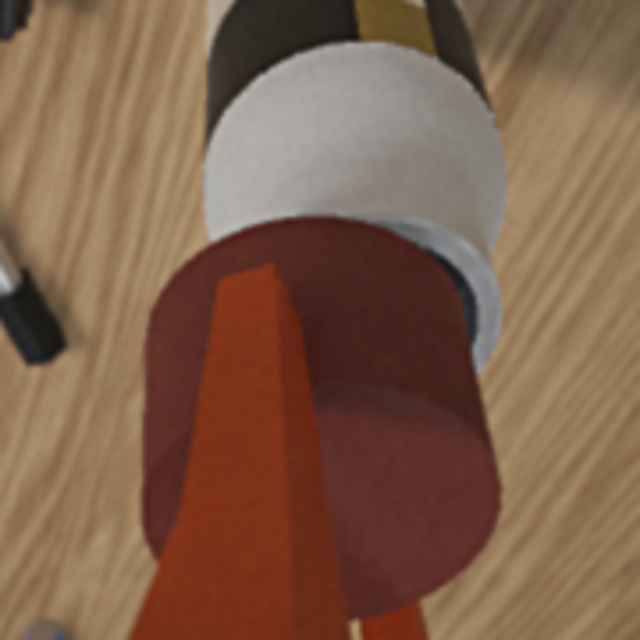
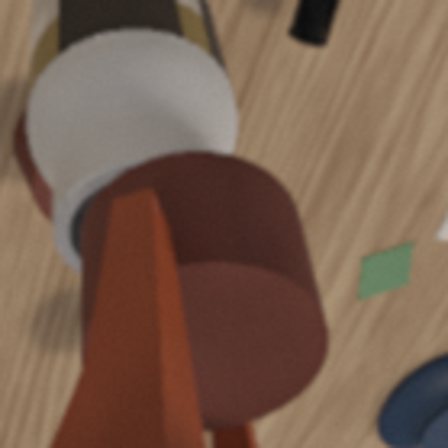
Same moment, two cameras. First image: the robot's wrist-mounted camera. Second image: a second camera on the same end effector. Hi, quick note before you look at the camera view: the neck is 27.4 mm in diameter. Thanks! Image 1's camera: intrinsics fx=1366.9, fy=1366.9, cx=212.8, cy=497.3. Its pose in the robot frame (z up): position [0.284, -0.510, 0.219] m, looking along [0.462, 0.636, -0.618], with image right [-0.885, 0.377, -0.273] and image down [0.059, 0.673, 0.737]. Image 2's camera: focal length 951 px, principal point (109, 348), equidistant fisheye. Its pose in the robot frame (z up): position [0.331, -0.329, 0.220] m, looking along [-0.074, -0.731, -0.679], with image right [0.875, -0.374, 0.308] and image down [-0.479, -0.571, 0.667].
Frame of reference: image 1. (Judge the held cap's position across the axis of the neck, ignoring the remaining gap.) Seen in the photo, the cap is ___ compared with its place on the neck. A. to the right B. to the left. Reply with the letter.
B

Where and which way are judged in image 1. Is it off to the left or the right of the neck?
left

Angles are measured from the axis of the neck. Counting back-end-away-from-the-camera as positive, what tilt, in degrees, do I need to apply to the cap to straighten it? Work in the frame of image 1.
-4 degrees

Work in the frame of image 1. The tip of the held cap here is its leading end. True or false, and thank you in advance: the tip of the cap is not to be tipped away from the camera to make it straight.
False

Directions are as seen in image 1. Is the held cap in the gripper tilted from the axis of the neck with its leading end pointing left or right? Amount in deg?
Left, 1 degree
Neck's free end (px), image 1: (370, 329)
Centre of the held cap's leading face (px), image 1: (304, 345)
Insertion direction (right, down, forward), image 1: [0.01, -0.69, 0.72]
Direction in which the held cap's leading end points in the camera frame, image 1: [-0.02, -0.73, 0.68]
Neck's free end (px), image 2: (143, 231)
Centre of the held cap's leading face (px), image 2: (191, 239)
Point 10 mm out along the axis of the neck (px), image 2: (148, 279)
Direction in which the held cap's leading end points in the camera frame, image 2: [-0.02, -0.73, 0.68]
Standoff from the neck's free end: 2 mm
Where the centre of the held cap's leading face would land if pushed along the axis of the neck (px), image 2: (189, 228)
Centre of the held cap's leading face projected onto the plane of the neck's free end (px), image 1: (303, 332)

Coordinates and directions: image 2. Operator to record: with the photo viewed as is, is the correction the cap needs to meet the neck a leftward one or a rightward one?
Leftward

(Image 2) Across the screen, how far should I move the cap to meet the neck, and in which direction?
7 mm to the left
